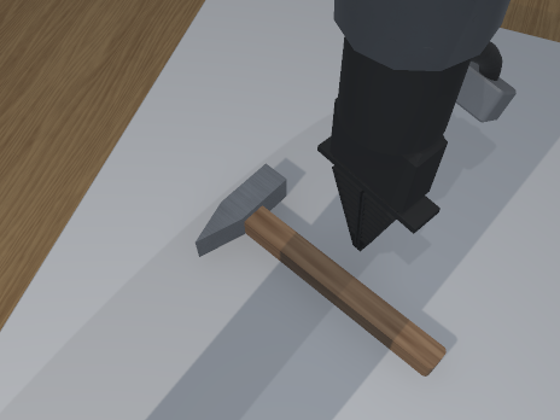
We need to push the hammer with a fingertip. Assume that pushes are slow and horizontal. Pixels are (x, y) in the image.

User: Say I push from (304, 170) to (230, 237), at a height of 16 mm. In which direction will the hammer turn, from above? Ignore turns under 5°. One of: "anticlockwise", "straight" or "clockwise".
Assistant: straight
